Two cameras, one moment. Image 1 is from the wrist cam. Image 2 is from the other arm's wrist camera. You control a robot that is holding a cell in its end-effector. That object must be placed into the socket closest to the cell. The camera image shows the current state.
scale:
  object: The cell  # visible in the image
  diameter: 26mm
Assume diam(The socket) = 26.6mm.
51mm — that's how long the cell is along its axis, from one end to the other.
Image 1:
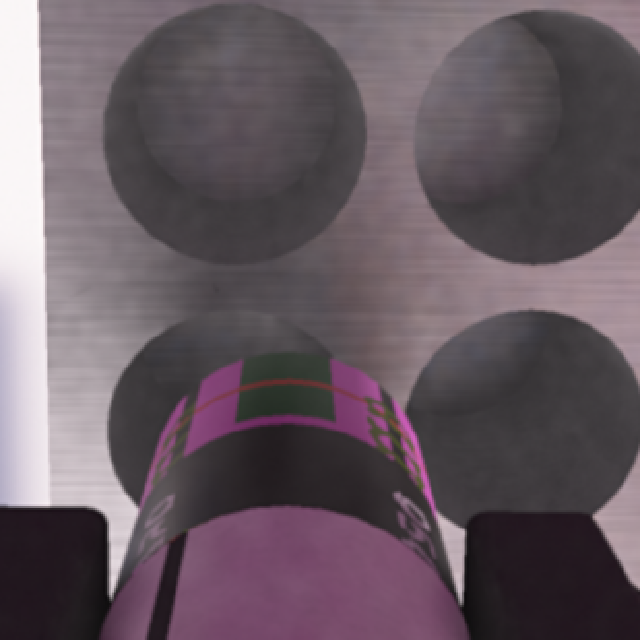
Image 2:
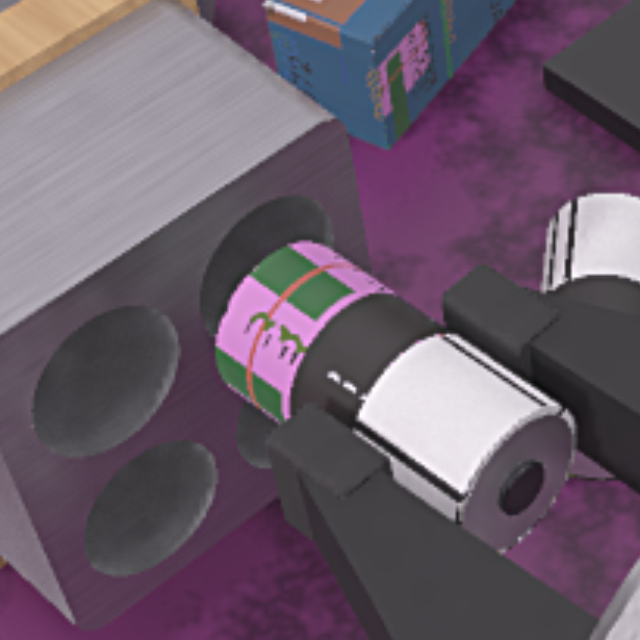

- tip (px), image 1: (288, 477)
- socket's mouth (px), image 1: (233, 431)
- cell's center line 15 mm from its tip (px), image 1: (286, 565)
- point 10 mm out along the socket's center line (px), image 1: (232, 475)
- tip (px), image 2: (279, 317)
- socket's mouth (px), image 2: (268, 271)
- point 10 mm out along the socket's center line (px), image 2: (310, 305)
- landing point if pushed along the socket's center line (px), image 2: (240, 286)
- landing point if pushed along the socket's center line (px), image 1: (284, 437)

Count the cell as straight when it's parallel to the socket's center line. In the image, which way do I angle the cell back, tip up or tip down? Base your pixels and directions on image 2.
Tip up

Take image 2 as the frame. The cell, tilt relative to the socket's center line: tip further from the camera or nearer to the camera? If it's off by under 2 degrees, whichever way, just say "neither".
neither

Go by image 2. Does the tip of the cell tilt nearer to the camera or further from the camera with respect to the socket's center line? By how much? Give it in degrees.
nearer, 0.6 degrees

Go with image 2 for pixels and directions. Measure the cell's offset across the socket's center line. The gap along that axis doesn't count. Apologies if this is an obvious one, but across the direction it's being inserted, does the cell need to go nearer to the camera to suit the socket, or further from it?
further

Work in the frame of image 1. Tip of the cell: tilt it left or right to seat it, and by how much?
Left by 3.2°

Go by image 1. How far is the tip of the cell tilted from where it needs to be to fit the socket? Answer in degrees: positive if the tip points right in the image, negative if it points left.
+3.2°
